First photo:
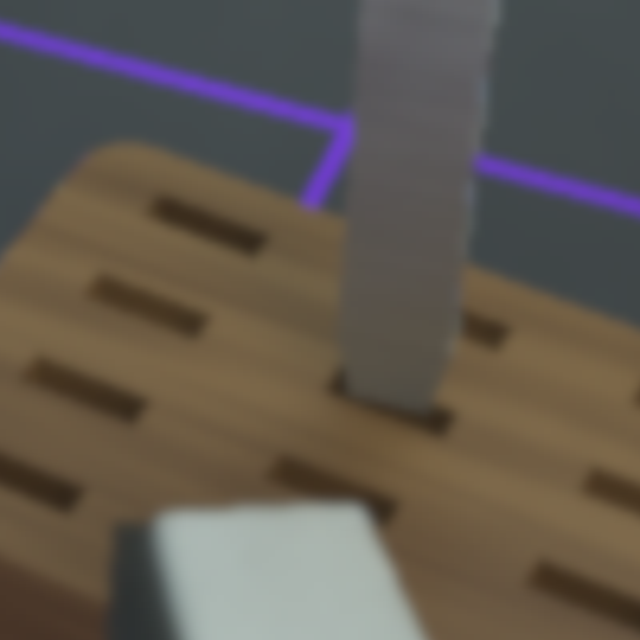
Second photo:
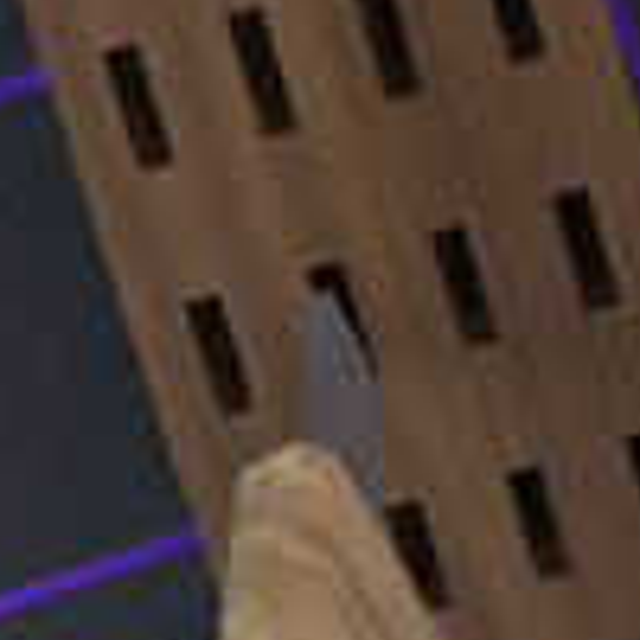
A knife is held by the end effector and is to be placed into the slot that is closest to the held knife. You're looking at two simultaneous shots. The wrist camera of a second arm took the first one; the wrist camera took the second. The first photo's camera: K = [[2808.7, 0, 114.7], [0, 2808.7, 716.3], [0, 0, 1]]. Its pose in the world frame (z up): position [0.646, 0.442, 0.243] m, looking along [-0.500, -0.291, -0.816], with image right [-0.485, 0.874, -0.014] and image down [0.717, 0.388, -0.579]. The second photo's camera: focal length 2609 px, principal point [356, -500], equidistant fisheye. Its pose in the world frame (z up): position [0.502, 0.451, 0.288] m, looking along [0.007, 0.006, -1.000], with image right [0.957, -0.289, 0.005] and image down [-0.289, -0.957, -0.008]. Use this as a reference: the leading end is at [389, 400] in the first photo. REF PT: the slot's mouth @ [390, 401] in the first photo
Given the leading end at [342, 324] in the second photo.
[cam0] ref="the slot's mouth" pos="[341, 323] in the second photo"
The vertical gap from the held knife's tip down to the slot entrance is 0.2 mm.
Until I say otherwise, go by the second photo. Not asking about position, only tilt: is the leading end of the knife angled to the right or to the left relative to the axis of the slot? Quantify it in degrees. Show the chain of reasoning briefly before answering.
Leading end at [342, 324]
50 mm back along its center line: [342, 512]
If it were straight, that would be at [342, 512]
The difference has a component of 0.1 px to the left
At about 12.76 px/mm, that's 0.1 / 12.76 = 0.0 mm
Its rear end leans asin(0.0 / 50) = 0° that way
So: 0°
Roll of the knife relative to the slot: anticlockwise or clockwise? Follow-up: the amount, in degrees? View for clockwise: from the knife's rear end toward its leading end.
anticlockwise, 11°
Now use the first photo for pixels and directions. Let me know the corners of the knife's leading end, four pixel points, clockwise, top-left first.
[351, 388], [430, 406], [428, 413], [349, 395]
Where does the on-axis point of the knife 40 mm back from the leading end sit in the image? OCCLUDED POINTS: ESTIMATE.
[421, 77]
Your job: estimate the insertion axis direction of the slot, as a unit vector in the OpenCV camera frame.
[0.01, 0.58, 0.82]
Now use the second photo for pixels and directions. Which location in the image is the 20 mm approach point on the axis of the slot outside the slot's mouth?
[341, 389]
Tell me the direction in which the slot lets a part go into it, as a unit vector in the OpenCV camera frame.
[-0.01, 0.01, 1.00]
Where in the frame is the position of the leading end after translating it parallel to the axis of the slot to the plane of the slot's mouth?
[342, 323]
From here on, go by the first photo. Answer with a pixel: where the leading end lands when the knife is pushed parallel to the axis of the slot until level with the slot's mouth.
[389, 402]
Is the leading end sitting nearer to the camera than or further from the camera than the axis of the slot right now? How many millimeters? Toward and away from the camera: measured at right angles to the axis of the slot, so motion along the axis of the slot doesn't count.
0.0 mm
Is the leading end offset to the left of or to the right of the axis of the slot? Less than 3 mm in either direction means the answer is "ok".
ok
